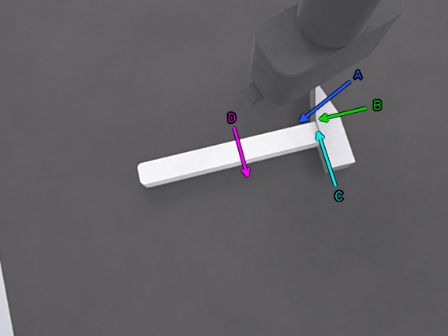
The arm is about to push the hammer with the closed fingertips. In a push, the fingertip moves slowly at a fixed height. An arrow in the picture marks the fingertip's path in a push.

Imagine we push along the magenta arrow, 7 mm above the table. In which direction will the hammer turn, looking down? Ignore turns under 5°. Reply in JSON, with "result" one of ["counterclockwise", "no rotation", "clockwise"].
{"result": "counterclockwise"}

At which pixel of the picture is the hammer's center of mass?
(317, 136)

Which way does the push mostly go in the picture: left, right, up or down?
down

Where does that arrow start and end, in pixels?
From (234, 128) to (247, 175)
